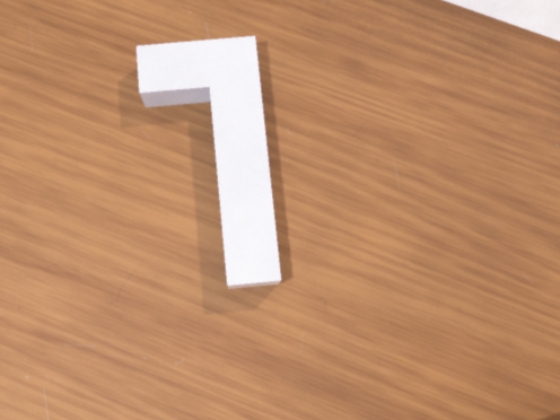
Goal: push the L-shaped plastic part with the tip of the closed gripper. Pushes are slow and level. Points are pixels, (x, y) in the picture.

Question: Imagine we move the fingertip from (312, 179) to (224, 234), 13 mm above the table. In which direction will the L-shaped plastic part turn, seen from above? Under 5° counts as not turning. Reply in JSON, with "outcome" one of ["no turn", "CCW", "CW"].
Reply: {"outcome": "CW"}
